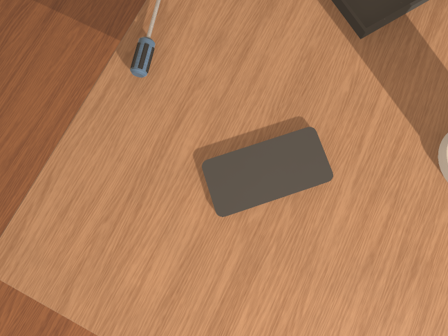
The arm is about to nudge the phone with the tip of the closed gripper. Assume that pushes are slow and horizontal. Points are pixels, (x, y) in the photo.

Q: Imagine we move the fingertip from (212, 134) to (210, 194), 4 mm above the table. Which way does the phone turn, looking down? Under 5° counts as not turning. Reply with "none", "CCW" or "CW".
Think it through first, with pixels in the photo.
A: In the photo, it goes mostly down.
The center of mass is at (266, 171).
The push's line passes left of the center of mass.
Pushing down, left of the center of mass, turns it counterclockwise.
Answer: CCW
